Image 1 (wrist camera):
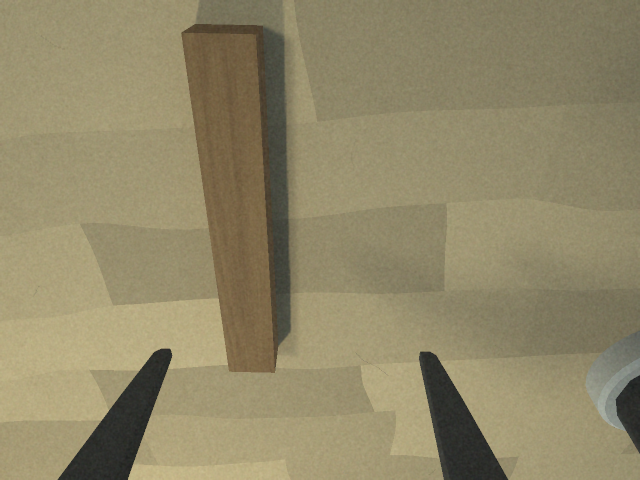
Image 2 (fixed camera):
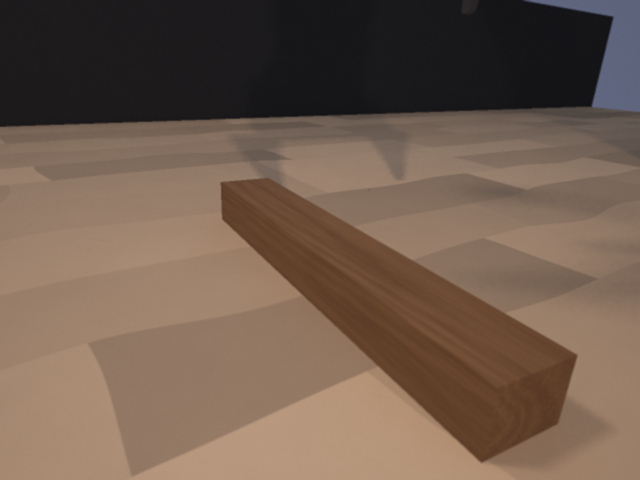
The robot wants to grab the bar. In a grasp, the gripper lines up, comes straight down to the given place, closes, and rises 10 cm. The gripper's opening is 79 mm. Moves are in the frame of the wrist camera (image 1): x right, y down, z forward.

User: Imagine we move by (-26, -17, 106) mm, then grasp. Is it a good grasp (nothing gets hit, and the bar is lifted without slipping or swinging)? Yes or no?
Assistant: Yes

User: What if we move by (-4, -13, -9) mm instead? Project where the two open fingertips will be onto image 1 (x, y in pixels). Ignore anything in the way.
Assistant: (149, 314) and (413, 317)

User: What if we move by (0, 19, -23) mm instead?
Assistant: (142, 444) and (438, 448)

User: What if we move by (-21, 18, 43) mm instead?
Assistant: (155, 370) and (345, 372)
